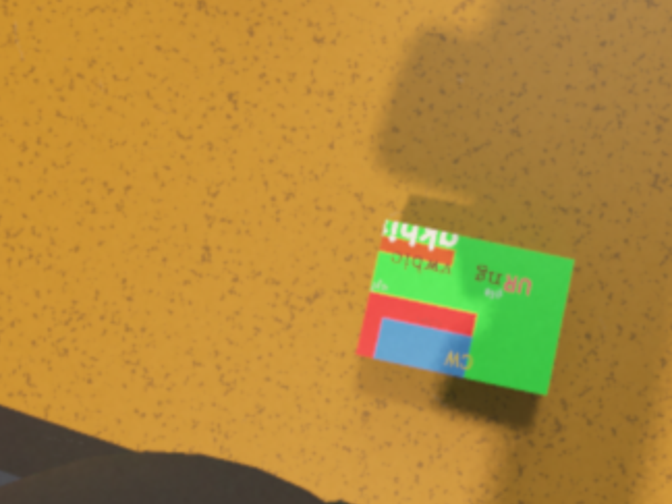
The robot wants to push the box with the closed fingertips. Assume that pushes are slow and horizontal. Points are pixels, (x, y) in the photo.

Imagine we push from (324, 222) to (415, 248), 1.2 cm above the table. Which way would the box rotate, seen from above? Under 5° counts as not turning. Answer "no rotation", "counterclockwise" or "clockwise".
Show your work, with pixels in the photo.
In the photo, it goes mostly right.
The center of mass is at (467, 306).
The push's line passes above the center of mass.
Pushing right, above the center of mass, turns it clockwise.
Answer: clockwise
